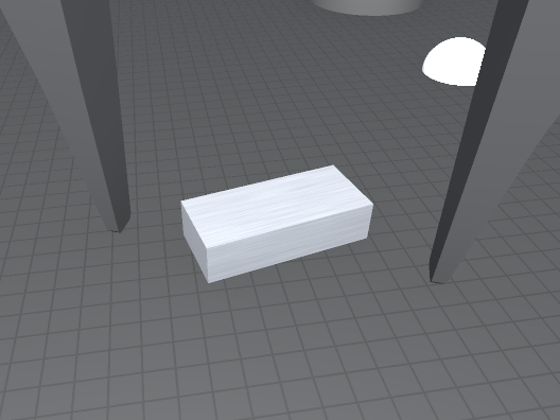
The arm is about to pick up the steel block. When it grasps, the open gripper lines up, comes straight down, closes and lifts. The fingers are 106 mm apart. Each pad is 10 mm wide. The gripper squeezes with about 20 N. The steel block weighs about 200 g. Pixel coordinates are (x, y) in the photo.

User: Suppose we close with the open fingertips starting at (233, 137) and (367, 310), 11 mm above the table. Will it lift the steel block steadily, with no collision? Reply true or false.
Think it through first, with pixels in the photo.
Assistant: Way in: clear.
The fingers overlap it by 4 mm from their tips.
Width at the pads: 26 mm
Once gripped, the pads press on it head-on.
Weight: about 200 g
Center of mass: (275, 219), 5 mm horizontally from the middle of where it's gripped
The pads can hold that.
Answer: true
